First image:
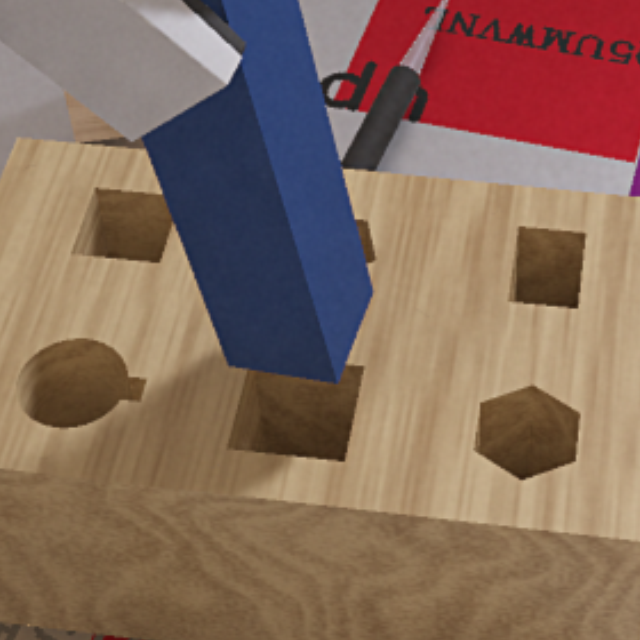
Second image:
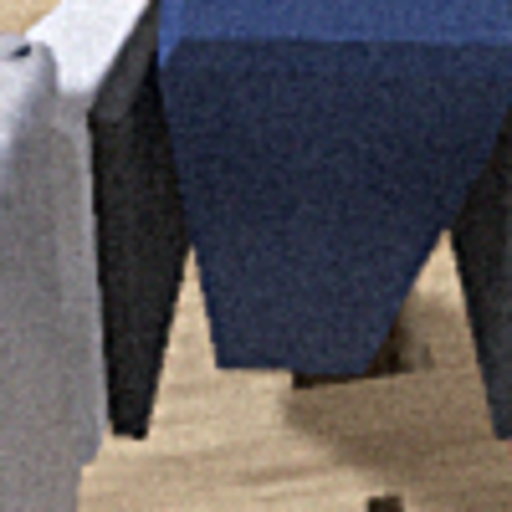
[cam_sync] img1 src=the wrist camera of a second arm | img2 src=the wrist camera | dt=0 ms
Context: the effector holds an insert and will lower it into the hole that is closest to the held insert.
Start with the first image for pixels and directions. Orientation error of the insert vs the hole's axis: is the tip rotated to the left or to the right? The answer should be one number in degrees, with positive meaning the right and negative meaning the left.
+7.3

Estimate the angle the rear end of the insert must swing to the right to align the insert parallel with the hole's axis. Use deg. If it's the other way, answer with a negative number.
+7.3

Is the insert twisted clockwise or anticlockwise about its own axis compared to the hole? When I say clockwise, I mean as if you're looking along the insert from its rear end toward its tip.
Clockwise

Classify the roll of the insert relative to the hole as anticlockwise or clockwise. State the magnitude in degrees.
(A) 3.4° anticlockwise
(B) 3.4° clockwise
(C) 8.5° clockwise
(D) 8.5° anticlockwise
C

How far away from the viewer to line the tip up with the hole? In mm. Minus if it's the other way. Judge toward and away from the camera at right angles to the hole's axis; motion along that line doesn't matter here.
-7.8
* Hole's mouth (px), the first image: (297, 406)
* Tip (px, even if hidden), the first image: (303, 333)
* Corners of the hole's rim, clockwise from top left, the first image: (251, 354), (364, 366), (344, 461), (226, 448)
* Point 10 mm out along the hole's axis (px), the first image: (292, 368)
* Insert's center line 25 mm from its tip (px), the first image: (270, 229)
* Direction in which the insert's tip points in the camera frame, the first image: [0.13, 0.65, 0.75]
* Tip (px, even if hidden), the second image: (290, 302)
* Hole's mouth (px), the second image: (352, 313)
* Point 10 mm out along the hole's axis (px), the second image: (354, 289)
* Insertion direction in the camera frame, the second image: [0.00, 0.44, 0.90]
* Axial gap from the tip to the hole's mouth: 8.5 mm
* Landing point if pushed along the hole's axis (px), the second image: (291, 321)
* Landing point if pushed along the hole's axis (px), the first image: (306, 366)

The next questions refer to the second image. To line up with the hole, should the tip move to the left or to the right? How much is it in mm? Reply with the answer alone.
Right, 8.0 mm

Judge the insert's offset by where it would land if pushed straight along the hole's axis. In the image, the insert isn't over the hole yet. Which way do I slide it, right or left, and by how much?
Right, 8.0 mm

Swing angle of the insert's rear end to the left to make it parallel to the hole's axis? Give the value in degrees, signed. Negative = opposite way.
+2.8

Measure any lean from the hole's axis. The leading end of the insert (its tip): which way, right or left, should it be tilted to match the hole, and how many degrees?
Right, 2.8°
